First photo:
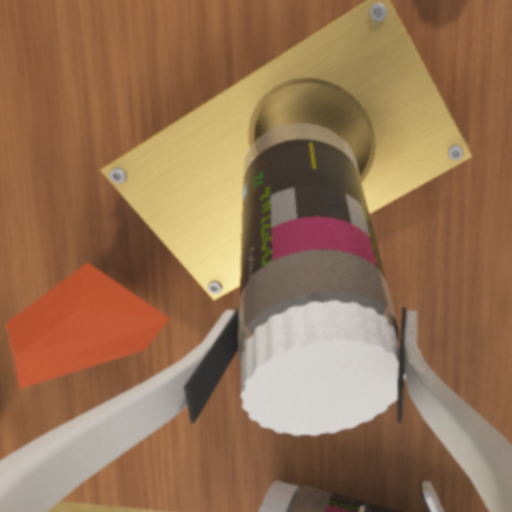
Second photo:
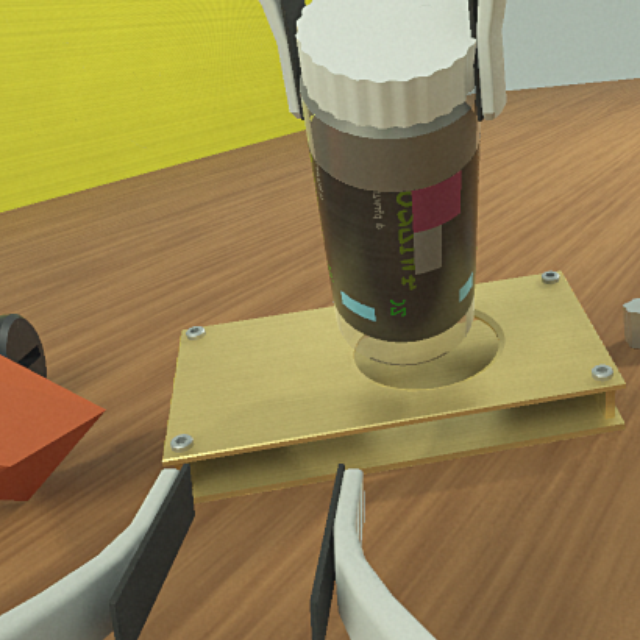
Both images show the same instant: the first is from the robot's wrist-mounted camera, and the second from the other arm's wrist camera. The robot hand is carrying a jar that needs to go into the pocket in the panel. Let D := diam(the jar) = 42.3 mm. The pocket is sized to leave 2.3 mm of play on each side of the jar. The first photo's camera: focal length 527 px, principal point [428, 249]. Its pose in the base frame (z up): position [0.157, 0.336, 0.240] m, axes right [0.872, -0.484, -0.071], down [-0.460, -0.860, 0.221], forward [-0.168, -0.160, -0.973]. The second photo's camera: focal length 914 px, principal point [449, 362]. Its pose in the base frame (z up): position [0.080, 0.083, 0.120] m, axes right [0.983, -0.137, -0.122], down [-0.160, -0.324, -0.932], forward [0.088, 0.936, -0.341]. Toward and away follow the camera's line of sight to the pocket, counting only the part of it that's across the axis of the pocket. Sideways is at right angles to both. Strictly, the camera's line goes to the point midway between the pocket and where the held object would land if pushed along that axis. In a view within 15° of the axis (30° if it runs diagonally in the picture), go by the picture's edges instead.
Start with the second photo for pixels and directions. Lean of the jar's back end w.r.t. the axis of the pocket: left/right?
right
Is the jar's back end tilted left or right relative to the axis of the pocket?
right
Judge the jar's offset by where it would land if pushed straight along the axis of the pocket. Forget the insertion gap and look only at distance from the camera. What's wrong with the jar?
Too close to the camera.
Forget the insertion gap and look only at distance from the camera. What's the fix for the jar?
Move it away from the camera.
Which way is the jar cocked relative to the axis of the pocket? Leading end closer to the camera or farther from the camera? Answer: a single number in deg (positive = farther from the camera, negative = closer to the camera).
20
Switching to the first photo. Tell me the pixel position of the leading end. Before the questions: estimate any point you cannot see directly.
[301, 170]
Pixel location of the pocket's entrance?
[312, 143]
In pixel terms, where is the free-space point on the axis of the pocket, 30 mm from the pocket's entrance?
[299, 164]
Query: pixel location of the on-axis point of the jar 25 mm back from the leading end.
[305, 209]
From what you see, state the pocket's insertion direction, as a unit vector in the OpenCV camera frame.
[-0.05, -0.43, 0.90]
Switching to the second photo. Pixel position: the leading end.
[405, 314]
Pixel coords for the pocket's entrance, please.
[425, 343]
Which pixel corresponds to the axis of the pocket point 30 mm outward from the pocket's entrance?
[416, 261]
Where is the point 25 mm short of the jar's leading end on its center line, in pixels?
[402, 258]
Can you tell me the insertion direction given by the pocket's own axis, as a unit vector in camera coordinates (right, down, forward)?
[0.08, 0.82, 0.56]
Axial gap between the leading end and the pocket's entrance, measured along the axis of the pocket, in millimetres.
14.9 mm
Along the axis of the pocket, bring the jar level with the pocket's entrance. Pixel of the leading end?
[410, 354]
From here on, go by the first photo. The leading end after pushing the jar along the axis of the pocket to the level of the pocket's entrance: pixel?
[307, 159]
